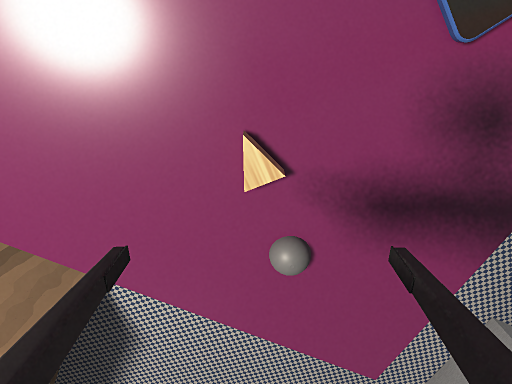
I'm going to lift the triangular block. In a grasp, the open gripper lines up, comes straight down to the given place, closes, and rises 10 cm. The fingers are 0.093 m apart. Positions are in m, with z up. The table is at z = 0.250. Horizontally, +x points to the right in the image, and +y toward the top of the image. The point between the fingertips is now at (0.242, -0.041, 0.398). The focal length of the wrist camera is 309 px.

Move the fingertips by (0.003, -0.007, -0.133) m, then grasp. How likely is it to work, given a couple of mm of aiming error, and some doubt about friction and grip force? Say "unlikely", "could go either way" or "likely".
could go either way

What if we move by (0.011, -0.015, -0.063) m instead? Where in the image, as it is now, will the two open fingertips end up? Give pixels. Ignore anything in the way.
(195, 212) and (360, 212)

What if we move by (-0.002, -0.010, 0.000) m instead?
(127, 276) and (378, 277)

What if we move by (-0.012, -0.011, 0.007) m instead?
(91, 290) and (356, 291)

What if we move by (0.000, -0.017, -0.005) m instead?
(141, 281) and (377, 282)

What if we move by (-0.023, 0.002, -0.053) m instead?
(124, 191) and (304, 192)

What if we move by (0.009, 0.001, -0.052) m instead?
(185, 193) and (367, 193)

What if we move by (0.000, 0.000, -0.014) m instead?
(143, 232) and (375, 233)

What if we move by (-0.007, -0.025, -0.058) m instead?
(164, 233) and (329, 233)
